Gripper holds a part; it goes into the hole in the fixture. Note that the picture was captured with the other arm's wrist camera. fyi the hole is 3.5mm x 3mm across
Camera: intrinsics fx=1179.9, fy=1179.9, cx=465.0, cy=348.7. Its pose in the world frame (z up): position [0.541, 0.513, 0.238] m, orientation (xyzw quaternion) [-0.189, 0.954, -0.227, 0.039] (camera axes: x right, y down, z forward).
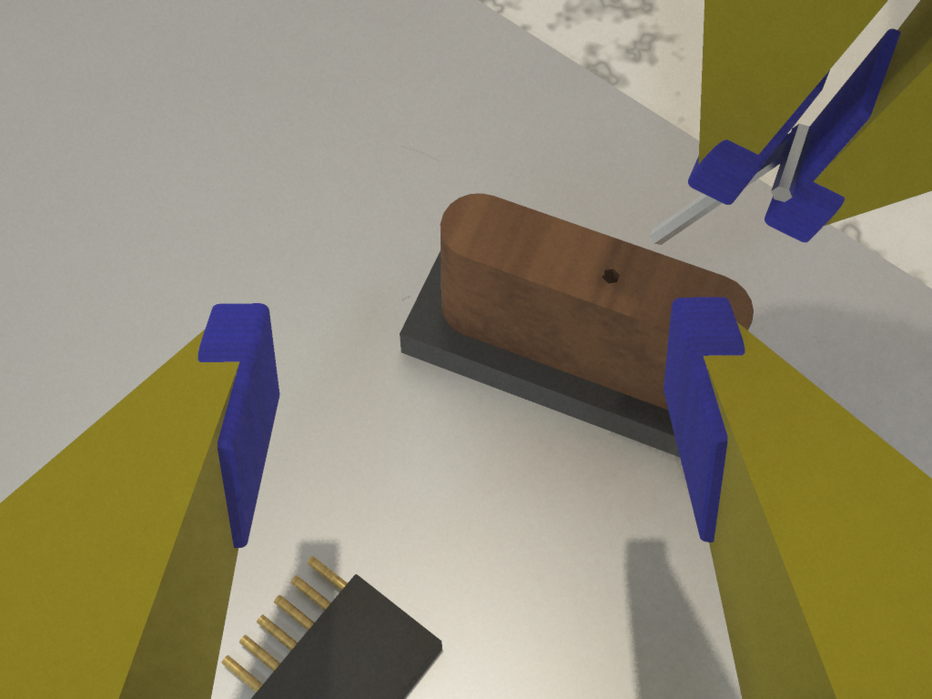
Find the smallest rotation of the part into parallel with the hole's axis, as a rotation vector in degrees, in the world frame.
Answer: [-8, 27, 0]
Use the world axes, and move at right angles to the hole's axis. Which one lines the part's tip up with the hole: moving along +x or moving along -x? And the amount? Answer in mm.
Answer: +x, 6.3 mm
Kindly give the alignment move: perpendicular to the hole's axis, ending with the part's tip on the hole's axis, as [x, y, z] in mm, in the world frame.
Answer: [6.3, -1.2, 0.0]
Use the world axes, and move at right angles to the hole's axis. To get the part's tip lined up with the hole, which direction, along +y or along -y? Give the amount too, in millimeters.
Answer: -y, 1.2 mm
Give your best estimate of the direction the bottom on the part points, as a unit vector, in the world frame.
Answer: [0.45, 0.13, -0.88]
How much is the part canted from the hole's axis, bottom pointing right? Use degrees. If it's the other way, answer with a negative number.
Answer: -28
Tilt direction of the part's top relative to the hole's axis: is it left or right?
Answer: Right
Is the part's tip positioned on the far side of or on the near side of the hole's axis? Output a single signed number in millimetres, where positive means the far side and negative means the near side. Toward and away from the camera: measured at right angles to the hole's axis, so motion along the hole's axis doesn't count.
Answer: -1.8
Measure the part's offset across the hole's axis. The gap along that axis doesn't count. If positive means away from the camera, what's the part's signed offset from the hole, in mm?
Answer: -1.8 mm
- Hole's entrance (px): (611, 276)
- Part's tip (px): (655, 237)
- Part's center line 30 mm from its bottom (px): (773, 156)
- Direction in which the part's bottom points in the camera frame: [-0.48, 0.35, 0.81]
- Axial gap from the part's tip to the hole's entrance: 19.5 mm
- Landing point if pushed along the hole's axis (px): (640, 292)
